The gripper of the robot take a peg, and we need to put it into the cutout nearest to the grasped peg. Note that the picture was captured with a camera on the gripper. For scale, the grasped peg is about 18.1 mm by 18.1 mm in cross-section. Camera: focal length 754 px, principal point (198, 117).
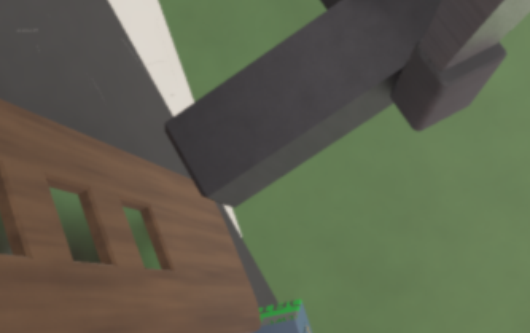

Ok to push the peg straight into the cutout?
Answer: Not yet. Swing the peg's rear end 7 deg toward the bottom of the picture and 2 deg to the near side, pivoting on its leading end. Shift the peg 1.1 mm toward the top of the picture and 1.6 mm to the near side. Then guide it straight in.
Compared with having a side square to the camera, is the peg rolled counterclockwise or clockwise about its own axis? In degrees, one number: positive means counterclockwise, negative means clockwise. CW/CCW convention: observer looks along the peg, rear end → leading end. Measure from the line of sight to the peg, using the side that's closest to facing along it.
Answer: -19
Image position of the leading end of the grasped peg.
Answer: (196, 169)
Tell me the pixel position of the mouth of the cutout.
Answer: (82, 221)
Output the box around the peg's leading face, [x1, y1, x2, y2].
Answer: [165, 131, 225, 205]
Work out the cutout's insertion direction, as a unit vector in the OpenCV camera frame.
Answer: [-0.87, 0.45, 0.21]
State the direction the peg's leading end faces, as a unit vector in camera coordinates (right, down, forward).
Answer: [-0.81, 0.56, 0.16]
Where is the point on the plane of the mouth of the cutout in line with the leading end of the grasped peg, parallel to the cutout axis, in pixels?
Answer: (87, 224)
